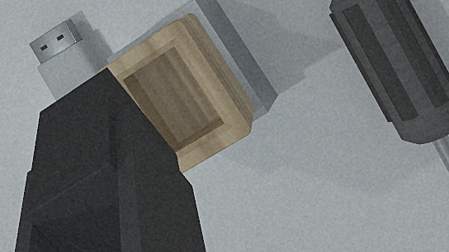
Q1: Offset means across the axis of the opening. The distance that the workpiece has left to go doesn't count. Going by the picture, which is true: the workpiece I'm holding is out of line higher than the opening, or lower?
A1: higher
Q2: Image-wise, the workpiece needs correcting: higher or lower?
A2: Lower
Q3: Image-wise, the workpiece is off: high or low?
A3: High
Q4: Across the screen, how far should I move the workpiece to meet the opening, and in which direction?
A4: 5.0 mm to the right
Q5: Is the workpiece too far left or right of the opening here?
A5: left
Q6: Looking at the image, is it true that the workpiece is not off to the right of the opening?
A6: Yes
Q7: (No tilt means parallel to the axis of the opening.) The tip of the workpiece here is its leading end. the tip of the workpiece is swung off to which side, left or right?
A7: left
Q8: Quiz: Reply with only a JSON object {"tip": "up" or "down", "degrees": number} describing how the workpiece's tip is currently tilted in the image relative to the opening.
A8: {"tip": "up", "degrees": 16.0}
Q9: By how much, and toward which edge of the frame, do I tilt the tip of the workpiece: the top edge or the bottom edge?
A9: 16.0° toward the bottom edge
